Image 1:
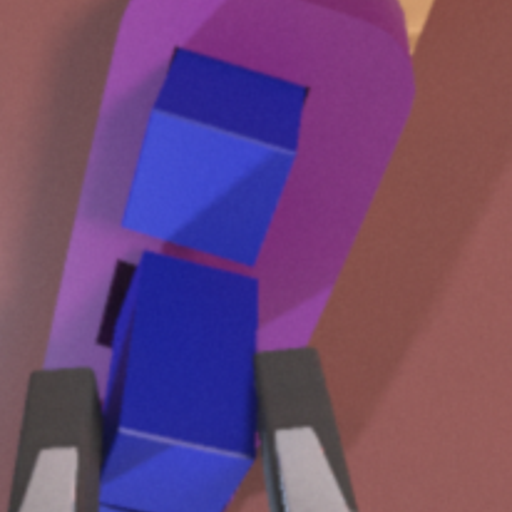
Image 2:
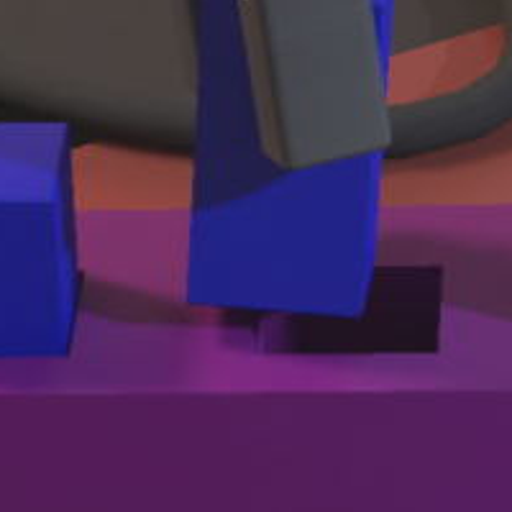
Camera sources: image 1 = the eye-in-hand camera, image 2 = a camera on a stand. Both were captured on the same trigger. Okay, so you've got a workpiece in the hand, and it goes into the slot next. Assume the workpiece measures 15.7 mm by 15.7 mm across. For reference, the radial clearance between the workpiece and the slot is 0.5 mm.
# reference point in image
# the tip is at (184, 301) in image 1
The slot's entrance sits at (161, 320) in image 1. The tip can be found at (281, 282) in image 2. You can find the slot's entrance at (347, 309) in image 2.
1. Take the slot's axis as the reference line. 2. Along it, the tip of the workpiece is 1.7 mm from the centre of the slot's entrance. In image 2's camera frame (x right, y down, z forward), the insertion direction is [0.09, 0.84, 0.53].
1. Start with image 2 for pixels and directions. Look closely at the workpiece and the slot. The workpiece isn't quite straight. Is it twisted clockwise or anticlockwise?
clockwise

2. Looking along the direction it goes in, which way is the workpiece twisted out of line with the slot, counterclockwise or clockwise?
It's twisted 3° clockwise out of line.

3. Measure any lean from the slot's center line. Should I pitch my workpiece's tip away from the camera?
Yes.

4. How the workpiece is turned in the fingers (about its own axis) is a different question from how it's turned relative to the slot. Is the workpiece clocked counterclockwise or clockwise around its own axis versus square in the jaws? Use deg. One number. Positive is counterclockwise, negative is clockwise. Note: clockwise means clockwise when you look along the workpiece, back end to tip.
-21

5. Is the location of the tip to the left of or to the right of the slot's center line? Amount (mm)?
6 mm left

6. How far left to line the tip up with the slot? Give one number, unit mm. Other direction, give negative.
-6

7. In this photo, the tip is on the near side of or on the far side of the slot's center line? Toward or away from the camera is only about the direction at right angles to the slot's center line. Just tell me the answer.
far side

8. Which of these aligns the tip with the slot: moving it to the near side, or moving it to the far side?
near side

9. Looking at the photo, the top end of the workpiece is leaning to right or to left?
right

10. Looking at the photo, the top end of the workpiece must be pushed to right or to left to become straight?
left

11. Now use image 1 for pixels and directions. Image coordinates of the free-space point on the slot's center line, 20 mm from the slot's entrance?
(132, 420)

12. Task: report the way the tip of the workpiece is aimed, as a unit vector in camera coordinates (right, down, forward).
[0.05, -0.62, 0.78]

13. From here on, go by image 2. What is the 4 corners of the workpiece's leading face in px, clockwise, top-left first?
(205, 246), (374, 260), (360, 319), (185, 305)

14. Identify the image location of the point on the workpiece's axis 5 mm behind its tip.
(284, 230)

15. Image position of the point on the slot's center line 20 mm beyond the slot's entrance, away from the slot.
(341, 109)

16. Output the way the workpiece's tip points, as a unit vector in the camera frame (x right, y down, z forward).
[-0.02, 0.90, 0.43]

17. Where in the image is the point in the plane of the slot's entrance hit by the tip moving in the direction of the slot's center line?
(282, 299)

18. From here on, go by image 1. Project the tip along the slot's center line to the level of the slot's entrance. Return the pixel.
(186, 294)

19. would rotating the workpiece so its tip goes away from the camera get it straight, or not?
yes
